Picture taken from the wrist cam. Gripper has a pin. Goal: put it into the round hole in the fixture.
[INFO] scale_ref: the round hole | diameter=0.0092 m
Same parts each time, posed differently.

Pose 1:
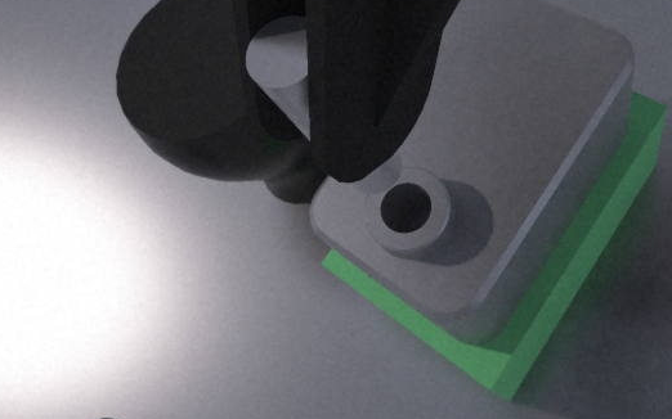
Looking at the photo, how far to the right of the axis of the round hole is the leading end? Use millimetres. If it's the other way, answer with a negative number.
0
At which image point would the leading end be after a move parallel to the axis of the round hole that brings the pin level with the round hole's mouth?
[405, 207]
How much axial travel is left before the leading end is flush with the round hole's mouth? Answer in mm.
20 mm

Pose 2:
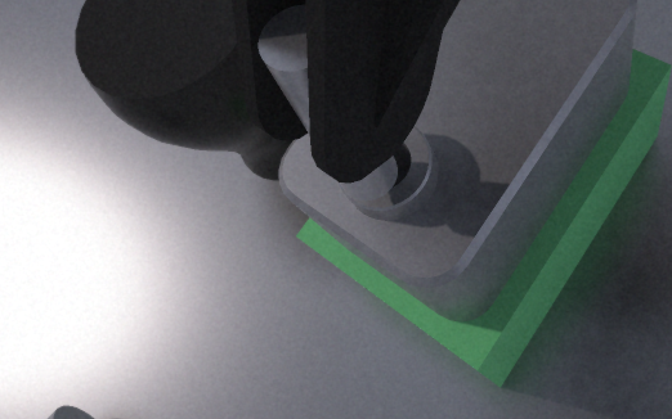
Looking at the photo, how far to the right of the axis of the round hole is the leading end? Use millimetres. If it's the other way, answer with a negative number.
-1
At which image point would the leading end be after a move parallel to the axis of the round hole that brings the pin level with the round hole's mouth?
[376, 183]
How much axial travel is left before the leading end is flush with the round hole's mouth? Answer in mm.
5 mm

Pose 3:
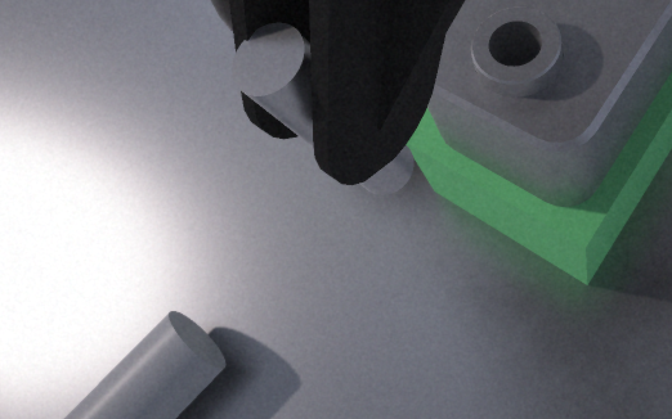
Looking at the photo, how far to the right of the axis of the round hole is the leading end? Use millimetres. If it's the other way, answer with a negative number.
-26
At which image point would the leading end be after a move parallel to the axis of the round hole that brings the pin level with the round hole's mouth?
[406, 194]
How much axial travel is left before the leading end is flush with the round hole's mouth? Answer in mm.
13 mm

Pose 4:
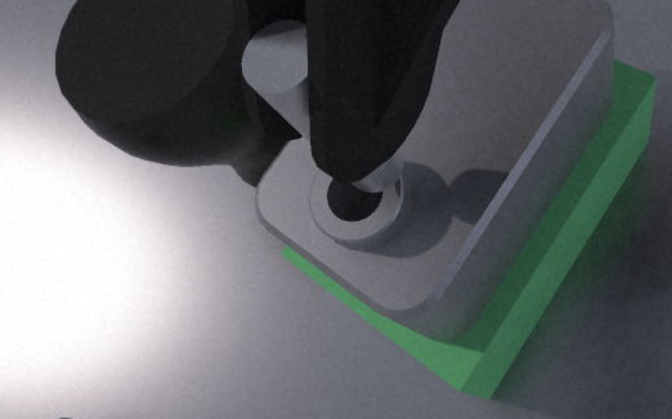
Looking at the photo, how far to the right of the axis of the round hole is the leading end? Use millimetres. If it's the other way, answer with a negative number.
5
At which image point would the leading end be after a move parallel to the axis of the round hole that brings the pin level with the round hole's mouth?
[383, 173]
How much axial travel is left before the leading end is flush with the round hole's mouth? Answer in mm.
5 mm

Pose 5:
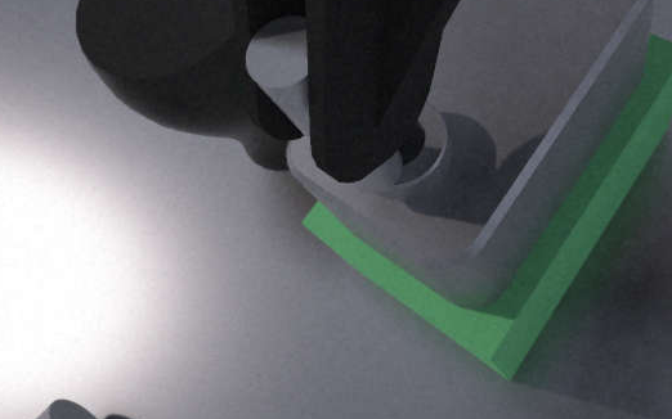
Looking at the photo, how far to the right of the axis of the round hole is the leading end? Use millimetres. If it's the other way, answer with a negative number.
-3
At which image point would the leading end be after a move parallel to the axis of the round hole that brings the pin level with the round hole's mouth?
[374, 167]
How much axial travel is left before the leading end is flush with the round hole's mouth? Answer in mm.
0 mm

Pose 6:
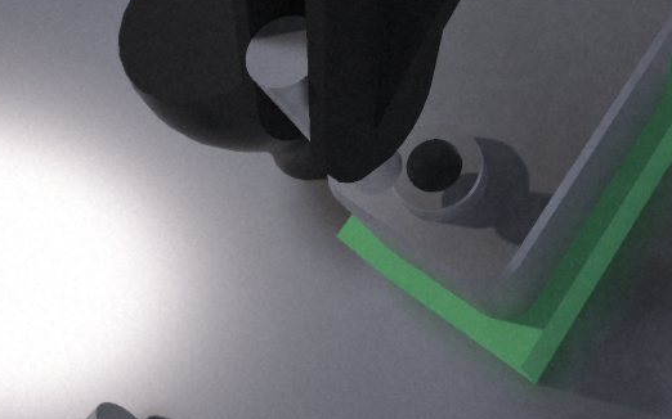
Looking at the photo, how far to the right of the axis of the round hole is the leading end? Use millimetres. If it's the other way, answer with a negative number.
-7
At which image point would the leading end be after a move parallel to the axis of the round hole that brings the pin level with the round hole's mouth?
[390, 187]
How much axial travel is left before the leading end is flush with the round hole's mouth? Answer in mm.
10 mm

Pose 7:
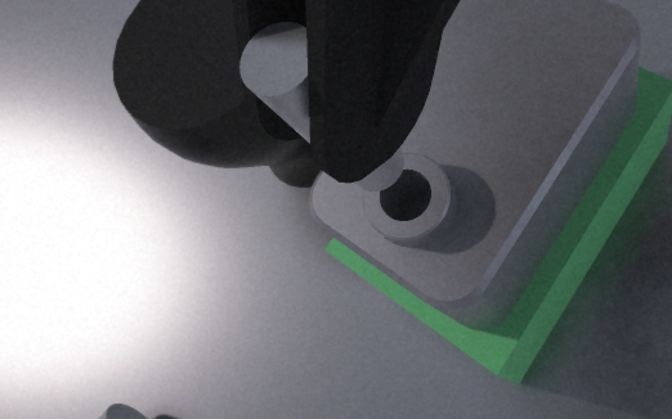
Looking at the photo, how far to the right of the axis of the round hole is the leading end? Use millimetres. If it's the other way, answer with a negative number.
0
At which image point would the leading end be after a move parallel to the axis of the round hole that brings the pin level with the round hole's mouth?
[405, 194]
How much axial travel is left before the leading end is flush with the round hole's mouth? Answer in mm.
17 mm

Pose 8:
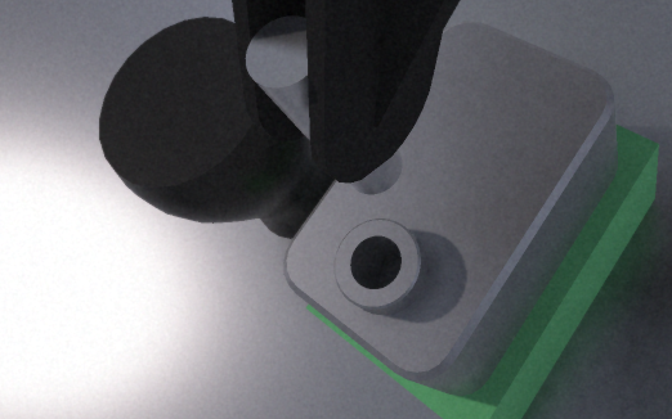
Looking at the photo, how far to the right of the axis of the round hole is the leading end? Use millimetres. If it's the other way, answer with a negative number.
6
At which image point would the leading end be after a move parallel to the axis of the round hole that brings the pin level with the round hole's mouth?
[409, 206]
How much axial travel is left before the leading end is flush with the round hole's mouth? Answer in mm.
19 mm
